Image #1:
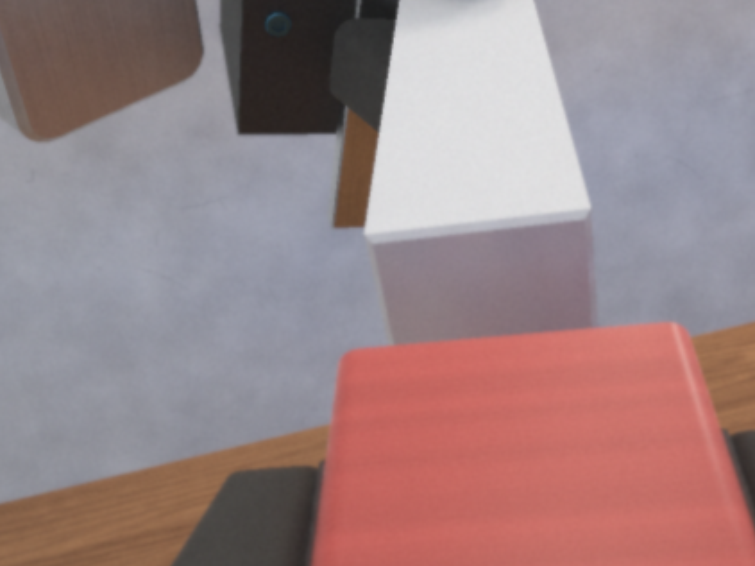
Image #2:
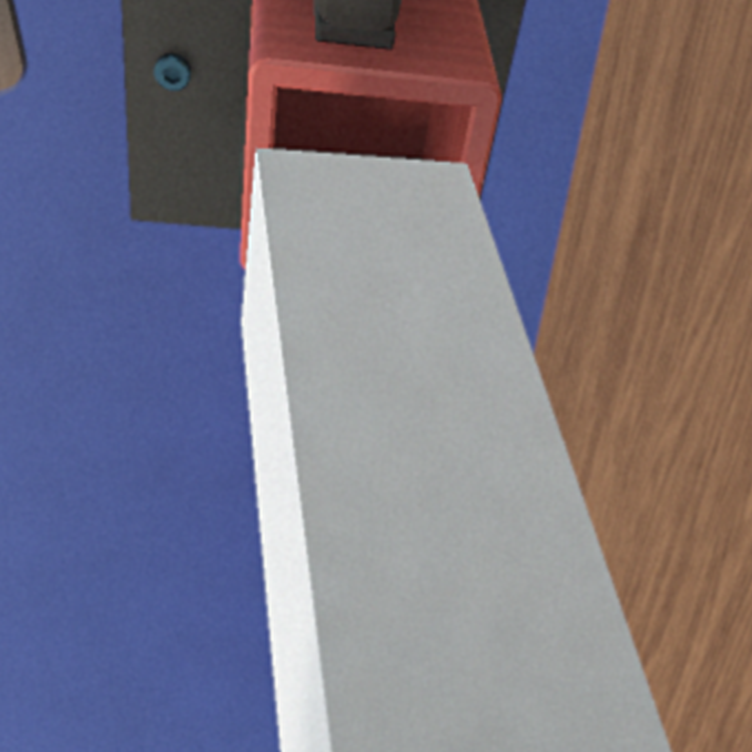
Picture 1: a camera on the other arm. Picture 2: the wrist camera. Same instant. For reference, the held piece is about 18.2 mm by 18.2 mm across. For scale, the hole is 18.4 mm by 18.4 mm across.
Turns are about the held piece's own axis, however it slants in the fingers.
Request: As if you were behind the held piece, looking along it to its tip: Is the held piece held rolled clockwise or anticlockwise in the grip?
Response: clockwise
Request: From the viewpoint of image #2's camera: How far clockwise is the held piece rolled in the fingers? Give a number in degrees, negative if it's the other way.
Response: 17
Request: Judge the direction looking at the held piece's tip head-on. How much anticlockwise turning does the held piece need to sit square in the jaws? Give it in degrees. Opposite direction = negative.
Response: -17
